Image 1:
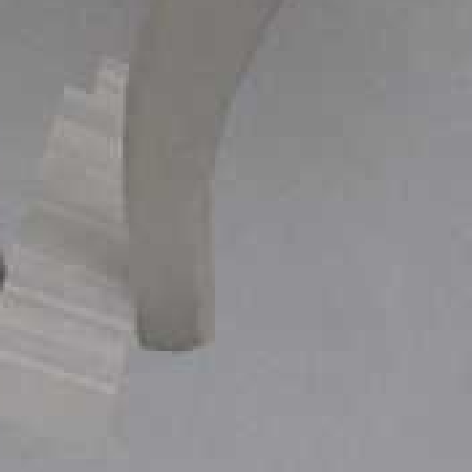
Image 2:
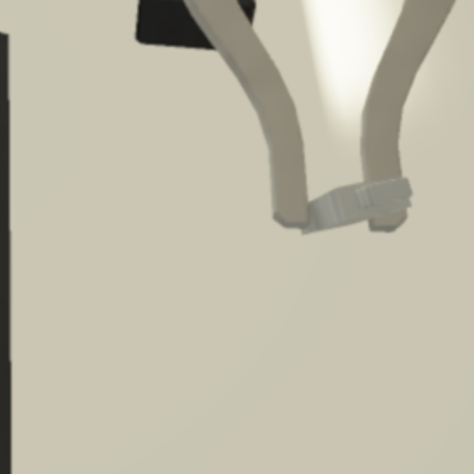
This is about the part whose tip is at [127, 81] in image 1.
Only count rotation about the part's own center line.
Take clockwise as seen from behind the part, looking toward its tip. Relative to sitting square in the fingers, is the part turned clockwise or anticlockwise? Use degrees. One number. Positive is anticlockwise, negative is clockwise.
-15
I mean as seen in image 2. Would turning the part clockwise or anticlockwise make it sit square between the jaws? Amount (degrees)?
15 degrees clockwise
